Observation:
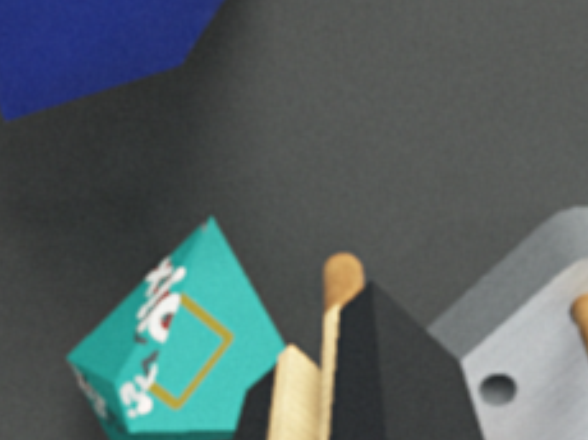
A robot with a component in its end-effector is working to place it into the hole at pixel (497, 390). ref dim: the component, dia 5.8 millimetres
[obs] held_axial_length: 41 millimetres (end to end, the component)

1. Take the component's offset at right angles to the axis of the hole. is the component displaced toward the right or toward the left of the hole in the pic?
toward the left
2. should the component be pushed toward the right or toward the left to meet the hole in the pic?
toward the right
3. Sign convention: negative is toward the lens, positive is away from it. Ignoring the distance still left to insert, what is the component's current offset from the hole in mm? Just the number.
-32.2
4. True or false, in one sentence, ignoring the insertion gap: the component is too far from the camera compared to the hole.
False, it is not too far from the camera.
